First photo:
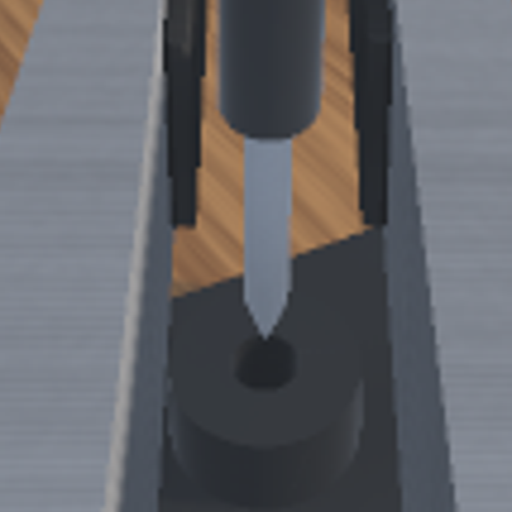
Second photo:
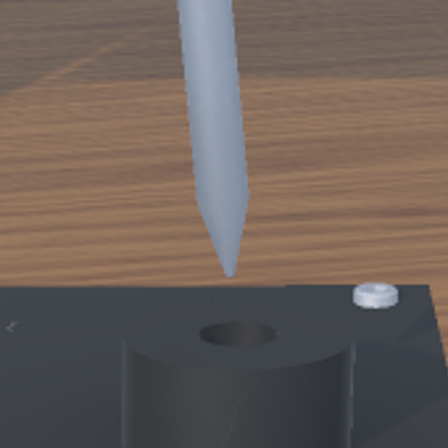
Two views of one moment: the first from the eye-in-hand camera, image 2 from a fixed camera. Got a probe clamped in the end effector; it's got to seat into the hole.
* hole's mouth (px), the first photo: [264, 362]
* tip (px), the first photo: [265, 335]
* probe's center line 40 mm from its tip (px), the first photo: [270, 54]
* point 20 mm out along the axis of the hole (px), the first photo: [263, 218]
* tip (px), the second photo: [230, 276]
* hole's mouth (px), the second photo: [238, 334]
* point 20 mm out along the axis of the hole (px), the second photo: [243, 92]
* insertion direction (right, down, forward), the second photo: [0.03, 0.88, 0.48]
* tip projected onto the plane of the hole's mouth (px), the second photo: [229, 333]
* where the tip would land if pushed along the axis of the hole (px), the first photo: [265, 369]
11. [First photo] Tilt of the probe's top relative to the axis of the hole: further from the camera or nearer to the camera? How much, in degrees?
nearer, 6°
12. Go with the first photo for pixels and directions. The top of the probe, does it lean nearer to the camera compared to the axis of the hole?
yes
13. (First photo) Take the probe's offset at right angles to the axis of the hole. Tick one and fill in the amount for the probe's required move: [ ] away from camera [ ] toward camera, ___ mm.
Away from camera, 0.8 mm
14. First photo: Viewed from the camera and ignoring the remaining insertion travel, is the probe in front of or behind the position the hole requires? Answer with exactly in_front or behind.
in_front
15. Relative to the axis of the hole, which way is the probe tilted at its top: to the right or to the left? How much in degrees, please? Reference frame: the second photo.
left, 6°
